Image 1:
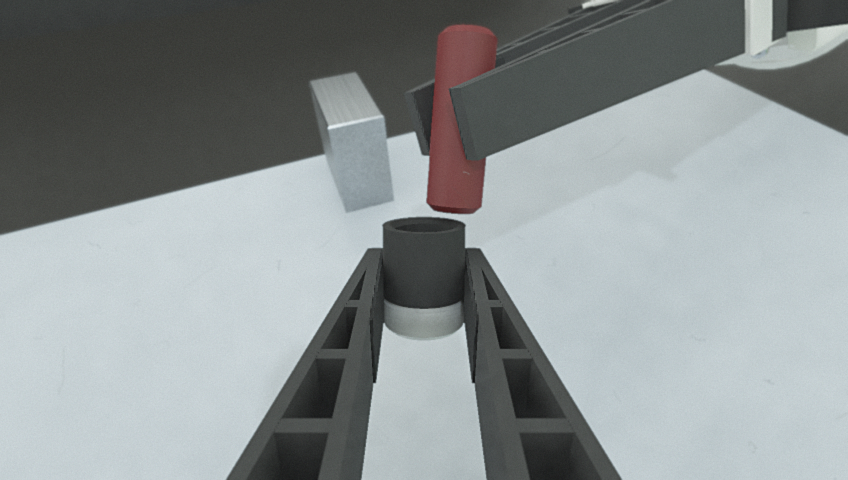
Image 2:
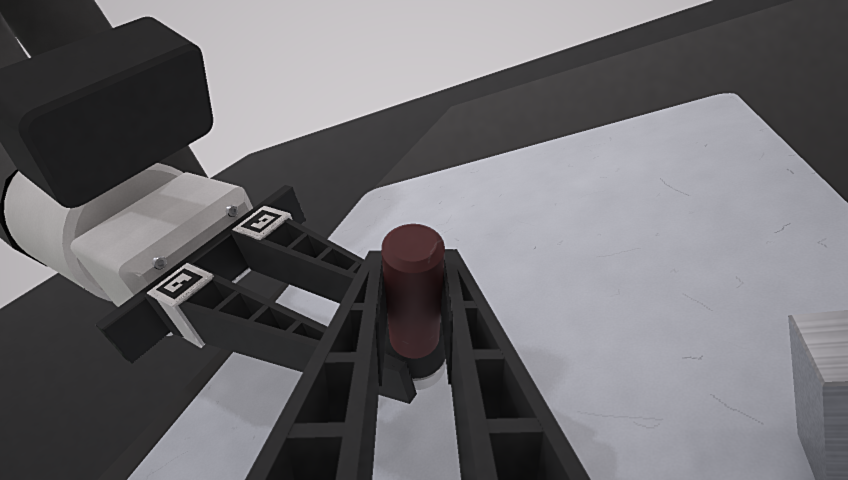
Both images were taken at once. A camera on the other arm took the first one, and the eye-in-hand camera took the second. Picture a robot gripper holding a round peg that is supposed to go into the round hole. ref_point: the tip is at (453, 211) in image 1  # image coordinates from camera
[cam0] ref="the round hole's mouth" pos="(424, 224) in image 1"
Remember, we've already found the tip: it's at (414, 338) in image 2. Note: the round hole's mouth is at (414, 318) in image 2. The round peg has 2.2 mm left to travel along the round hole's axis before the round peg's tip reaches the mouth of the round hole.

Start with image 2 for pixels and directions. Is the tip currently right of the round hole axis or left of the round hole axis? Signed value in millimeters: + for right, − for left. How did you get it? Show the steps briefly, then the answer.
Tip at (414, 338), round hole at (414, 318)
Gap along the axis ≈ 2.2 mm
Pushed straight in, it lands at (414, 343)
Its miss has a component of 0.7 px left
Scale that way ≈ 3.73 px/mm
Offset = 0.7 / 3.73 = 0.2 mm
Answer: -0.2
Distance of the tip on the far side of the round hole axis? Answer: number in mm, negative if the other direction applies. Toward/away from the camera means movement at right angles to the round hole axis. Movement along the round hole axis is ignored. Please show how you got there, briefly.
Image 2: tip at (414, 338), round hole at (414, 318)
Image 1: tip at (453, 211), round hole at (424, 224)
Let g be the gap along the axis, d the offset away from image 2's camera, and s the offset to the right in image 2
s ≈ -0.2 mm
In image 2 it looks -5.2 mm out along the axis: 0.59 g + 0.81 d = -5.2
In image 1 it looks 3.0 mm out along the axis: 0.98 g - 0.12 d + 0.17 s = 3.0
Solving: g = 2.1 mm, d = -8.0 mm
Answer: -8.0
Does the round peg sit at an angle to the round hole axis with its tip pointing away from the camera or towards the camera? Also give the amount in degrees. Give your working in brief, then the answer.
If it were straight, the round peg would be seen about 34° from end-on
It's seen about 29° from end-on
Its back end leans 34 - 29 = 5° towards the camera, so its tip points away from the camera
Answer: away, 5 degrees
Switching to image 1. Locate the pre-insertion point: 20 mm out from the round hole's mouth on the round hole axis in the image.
(424, 132)
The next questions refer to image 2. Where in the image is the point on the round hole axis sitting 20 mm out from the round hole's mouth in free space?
(413, 269)
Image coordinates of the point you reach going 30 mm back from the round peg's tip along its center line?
(413, 269)
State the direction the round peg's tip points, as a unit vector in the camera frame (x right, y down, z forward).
[-0.01, 0.64, 0.77]
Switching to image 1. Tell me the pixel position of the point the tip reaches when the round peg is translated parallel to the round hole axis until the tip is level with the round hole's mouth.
(453, 220)
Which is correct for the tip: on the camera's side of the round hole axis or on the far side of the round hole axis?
far side
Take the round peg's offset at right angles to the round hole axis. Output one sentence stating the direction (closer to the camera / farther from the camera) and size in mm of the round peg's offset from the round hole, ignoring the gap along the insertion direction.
The round peg is 4.7 mm farther from the camera.
